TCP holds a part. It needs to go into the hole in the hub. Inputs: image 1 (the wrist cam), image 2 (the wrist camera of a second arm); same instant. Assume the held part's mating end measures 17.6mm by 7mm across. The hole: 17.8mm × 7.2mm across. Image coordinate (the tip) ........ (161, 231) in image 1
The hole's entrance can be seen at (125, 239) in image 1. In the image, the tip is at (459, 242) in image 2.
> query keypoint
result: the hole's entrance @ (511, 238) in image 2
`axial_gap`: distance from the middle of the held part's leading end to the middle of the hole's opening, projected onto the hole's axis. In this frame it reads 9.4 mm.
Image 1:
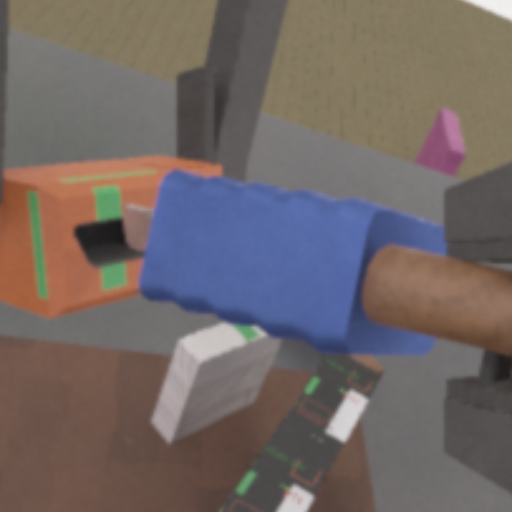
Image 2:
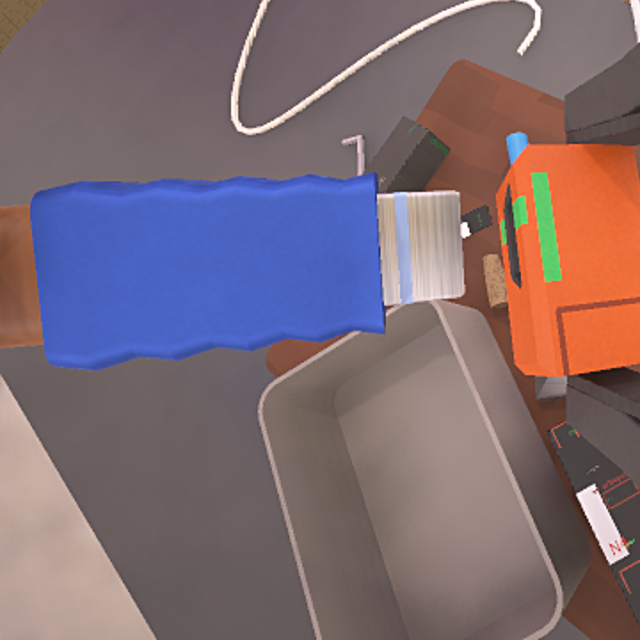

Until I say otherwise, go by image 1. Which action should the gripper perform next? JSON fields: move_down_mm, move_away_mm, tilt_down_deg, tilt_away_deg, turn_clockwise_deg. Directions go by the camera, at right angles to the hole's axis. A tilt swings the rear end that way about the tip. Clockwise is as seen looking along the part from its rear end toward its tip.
{"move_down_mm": 2.7, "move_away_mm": 0.5, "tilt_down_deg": 0, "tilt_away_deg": 0, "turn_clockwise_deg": -18}
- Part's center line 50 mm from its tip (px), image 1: (400, 286)
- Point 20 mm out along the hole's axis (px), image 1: (202, 258)
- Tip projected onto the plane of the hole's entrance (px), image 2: (514, 238)
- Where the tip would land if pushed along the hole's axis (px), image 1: (127, 224)
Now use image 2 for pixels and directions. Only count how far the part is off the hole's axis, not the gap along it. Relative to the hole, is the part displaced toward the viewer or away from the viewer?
Toward the viewer
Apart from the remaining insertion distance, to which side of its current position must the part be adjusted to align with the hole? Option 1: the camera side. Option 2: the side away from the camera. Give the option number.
2
